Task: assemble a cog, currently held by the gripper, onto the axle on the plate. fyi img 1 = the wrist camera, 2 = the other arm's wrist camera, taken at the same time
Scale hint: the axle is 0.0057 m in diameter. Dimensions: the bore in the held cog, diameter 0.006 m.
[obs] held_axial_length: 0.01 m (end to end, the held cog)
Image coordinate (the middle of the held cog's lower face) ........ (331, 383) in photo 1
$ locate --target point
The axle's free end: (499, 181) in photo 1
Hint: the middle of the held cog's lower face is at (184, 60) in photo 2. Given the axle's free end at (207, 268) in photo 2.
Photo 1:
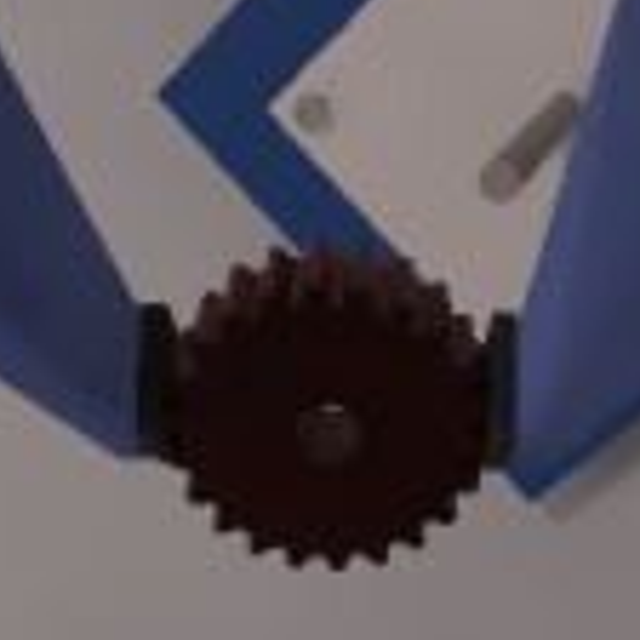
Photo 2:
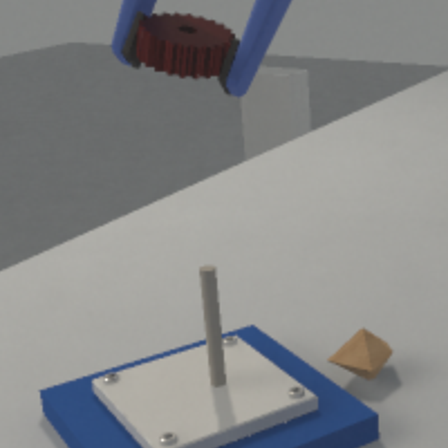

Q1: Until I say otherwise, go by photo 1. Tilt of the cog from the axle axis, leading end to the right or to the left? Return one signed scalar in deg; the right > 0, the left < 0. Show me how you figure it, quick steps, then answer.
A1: Leading end at (331, 383)
10 mm back along its center line: (327, 434)
If it were straight, that would be at (299, 419)
The difference has a component of 26.3 px to the right
At about 10.38 px/mm, that's 26.3 / 10.38 = 2.5 mm
Its rear end leans asin(2.5 / 10) = 14° that way, so its leading end points to the left
Final answer: -14
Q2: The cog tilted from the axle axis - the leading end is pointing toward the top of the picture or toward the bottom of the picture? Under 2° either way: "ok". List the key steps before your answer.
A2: Leading end at (331, 383)
10 mm back along its center line: (327, 434)
If it were straight, that would be at (299, 419)
The difference has a component of 13.5 px toward the bottom of the picture
At about 10.14 px/mm, that's 13.5 / 10.14 = 1.3 mm
Its rear end leans asin(1.3 / 10) = 7° that way, so its leading end points toward the top of the picture
Final answer: Up
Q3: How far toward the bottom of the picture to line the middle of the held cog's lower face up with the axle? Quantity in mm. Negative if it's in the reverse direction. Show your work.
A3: Leading end at (331, 383), axle at (499, 181)
Gap along the axis ≈ 73.6 mm
Pushed straight on, it lands at (497, 197)
Its miss has a component of 16.0 px toward the bottom of the picture
Scale that way ≈ 7.58 px/mm
Offset = 16.0 / 7.58 = 2.1 mm
Final answer: -2.1
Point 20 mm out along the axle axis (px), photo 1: (463, 220)
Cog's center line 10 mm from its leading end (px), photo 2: (187, 30)
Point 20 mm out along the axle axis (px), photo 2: (202, 214)
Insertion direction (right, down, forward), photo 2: [0.02, 0.94, 0.33]
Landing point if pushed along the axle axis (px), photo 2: (205, 270)
